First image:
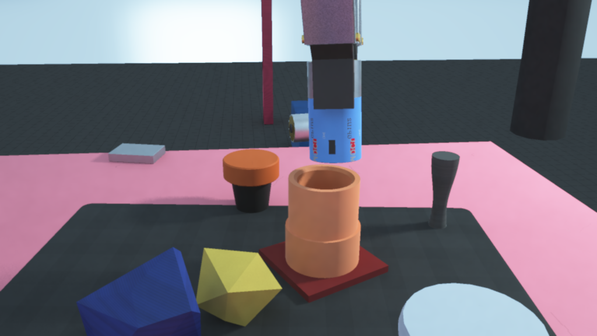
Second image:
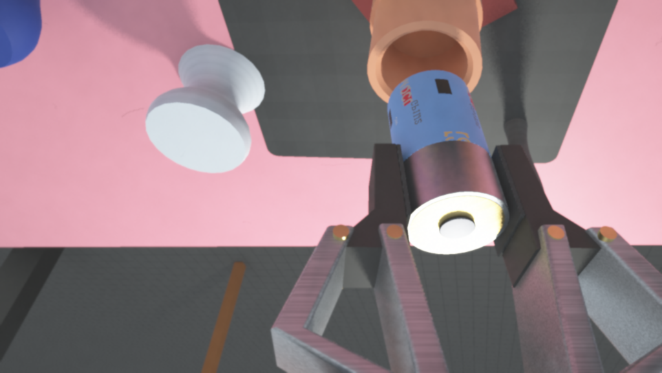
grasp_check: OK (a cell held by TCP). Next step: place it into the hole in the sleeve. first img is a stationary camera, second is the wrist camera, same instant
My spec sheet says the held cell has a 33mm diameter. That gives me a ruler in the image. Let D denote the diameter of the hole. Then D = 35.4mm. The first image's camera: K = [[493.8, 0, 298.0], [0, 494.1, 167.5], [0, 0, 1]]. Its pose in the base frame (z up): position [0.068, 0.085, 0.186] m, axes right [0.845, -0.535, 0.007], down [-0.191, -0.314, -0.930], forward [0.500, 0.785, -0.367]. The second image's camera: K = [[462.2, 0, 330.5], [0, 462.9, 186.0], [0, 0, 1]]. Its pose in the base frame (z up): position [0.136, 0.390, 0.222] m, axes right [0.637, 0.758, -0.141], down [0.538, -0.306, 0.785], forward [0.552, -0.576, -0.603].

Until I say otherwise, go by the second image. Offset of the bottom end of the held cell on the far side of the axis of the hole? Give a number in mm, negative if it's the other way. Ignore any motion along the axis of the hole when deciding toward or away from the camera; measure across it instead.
7.0
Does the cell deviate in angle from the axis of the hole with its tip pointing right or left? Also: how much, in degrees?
Left, 9 degrees
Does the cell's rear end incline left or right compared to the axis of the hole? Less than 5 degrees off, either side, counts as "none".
Right
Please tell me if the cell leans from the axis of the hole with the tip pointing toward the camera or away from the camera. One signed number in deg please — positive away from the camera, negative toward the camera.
2
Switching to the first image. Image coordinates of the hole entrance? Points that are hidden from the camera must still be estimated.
[324, 177]
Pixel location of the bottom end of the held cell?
[335, 158]
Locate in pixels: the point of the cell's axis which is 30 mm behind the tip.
[334, 111]
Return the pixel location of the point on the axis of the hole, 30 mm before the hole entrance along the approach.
[325, 132]
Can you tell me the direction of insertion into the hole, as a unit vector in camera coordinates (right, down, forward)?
[-0.01, 0.93, 0.37]
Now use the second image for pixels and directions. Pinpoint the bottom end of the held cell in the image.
[428, 103]
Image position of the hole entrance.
[423, 71]
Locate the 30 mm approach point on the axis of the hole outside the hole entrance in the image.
[421, 122]
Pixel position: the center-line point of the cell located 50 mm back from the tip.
[450, 199]
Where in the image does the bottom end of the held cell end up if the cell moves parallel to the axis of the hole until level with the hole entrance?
[428, 84]
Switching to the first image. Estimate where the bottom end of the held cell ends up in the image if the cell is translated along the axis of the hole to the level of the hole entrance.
[334, 175]
